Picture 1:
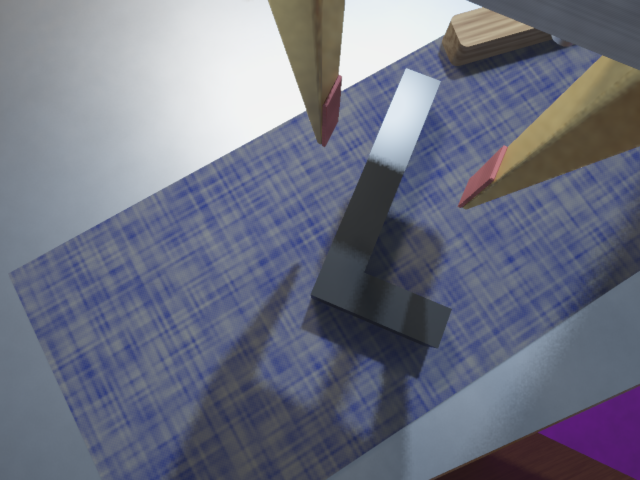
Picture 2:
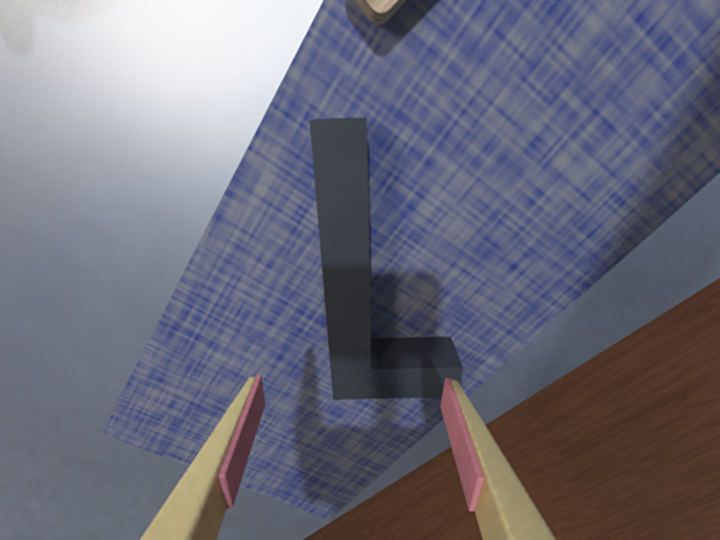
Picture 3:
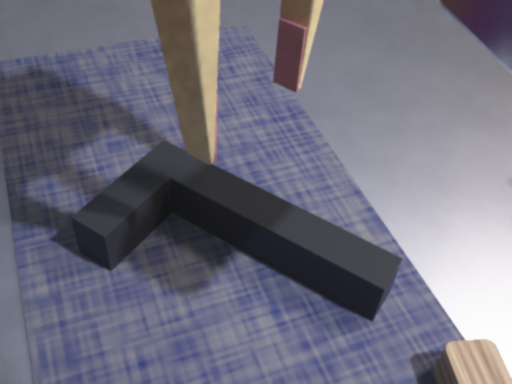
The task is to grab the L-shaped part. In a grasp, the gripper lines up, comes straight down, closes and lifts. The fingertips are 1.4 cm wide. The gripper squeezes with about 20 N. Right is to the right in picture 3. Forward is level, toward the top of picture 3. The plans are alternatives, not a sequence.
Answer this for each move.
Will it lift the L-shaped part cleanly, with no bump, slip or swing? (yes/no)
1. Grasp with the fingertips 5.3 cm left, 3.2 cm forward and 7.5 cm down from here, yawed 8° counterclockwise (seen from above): no
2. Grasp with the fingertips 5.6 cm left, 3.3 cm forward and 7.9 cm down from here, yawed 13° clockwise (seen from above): no
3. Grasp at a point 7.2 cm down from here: yes
